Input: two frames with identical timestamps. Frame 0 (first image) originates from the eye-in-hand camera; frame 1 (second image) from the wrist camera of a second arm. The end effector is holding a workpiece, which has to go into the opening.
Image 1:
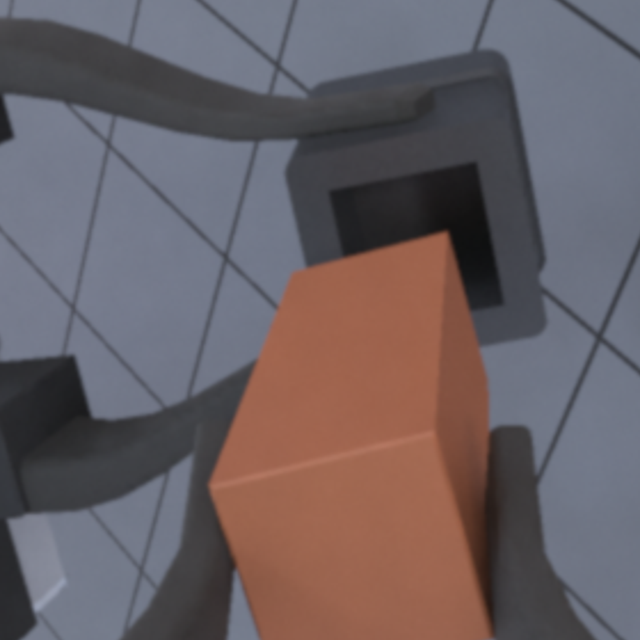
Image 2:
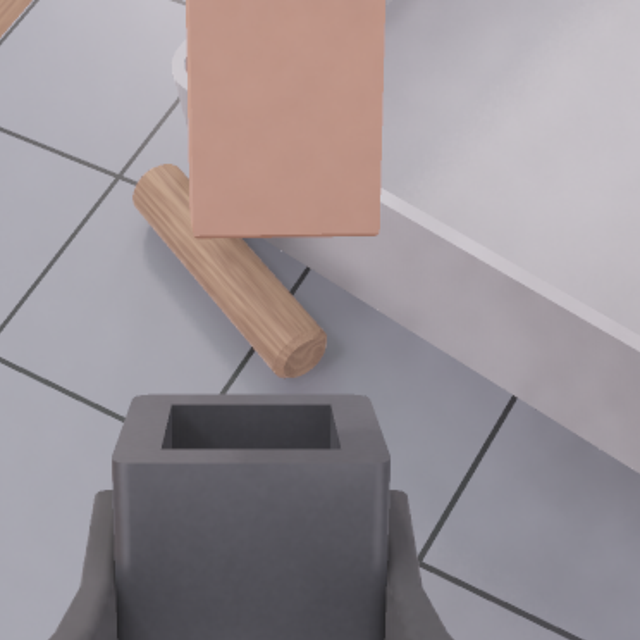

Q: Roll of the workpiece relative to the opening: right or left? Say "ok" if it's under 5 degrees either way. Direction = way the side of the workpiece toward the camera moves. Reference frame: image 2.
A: ok
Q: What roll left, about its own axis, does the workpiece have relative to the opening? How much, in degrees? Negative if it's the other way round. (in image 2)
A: -4
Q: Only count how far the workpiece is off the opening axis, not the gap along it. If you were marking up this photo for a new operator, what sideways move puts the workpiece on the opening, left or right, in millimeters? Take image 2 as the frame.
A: Left, 3.0 mm
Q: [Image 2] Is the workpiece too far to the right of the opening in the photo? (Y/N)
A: Y
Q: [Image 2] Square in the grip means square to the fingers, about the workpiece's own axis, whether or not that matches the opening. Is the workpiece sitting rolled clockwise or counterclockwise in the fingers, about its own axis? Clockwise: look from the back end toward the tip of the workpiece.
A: Counterclockwise
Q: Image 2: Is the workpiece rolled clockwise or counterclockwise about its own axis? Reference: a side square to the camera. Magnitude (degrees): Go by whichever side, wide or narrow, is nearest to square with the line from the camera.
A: Counterclockwise, 5 degrees
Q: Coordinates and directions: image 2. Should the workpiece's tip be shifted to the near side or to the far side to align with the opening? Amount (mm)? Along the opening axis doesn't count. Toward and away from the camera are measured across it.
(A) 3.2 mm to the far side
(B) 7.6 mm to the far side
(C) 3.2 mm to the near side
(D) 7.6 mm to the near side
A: A
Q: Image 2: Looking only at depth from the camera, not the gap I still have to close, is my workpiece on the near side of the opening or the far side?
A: It's on the near side.
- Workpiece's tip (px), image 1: (391, 326)
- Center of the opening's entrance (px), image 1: (417, 248)
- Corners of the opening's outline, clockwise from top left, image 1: (328, 190), (476, 161), (505, 305), (359, 332)
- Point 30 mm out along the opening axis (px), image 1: (412, 315)
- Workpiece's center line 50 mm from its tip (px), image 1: (364, 489)
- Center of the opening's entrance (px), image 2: (251, 425)
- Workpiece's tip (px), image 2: (279, 225)
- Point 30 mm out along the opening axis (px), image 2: (251, 150)
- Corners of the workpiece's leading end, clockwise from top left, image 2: (189, 216), (353, 214), (379, 236), (193, 239)
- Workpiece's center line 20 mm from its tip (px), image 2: (279, 23)
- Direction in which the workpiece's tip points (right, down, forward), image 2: [0.00, 0.95, 0.31]
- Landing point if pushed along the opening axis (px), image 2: (277, 433)
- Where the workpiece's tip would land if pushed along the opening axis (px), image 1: (397, 275)
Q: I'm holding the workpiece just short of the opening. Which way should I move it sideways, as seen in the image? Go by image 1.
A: Right.
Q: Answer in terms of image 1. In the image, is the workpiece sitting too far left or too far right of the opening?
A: Left
